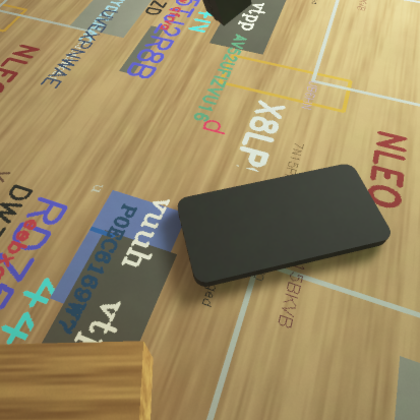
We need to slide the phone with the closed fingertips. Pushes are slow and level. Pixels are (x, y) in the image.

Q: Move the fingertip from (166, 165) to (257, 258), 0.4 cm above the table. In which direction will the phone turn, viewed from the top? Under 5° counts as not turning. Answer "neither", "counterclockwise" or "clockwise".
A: counterclockwise
